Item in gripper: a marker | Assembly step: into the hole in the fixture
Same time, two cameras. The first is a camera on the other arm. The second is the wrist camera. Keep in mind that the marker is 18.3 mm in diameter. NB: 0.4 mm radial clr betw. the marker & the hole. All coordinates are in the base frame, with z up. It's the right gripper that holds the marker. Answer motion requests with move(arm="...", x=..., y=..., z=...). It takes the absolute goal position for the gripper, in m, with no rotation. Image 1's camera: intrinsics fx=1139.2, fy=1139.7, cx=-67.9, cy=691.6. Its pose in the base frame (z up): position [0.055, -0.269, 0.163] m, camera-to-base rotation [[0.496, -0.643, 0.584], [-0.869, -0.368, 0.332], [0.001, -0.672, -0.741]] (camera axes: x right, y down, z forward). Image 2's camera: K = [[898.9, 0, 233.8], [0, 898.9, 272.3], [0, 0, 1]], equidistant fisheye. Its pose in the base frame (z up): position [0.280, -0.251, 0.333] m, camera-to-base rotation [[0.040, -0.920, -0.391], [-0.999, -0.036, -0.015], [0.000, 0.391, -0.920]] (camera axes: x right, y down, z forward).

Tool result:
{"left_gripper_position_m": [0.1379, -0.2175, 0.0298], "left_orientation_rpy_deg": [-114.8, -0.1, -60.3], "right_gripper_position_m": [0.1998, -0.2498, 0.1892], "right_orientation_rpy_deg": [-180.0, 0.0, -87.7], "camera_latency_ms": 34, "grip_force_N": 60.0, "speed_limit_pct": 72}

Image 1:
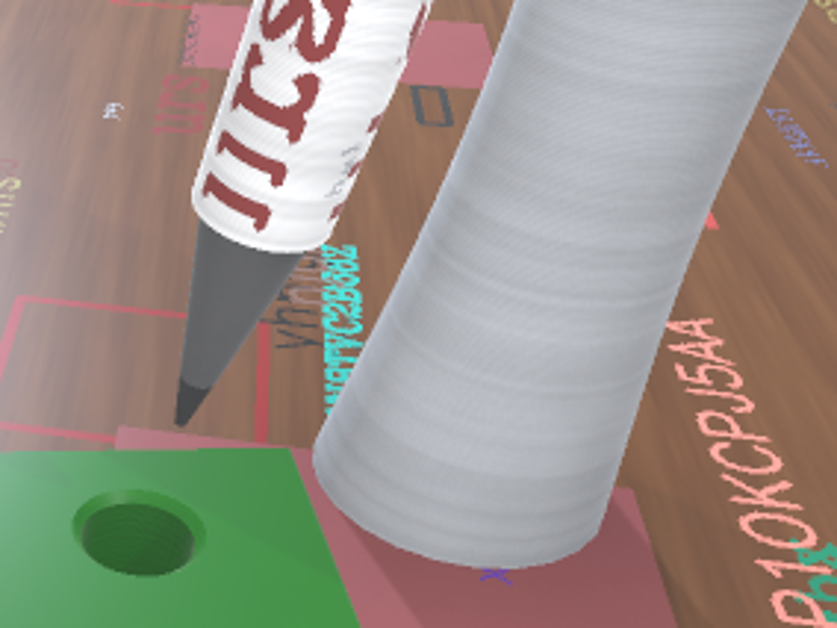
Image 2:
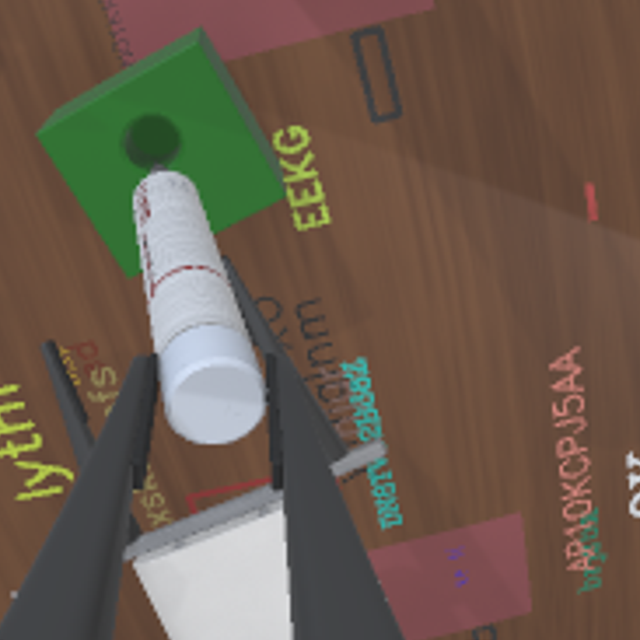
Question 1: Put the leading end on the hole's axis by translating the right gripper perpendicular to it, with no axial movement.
move(arm="right", x=0.2000, y=-0.2463, z=0.1892)
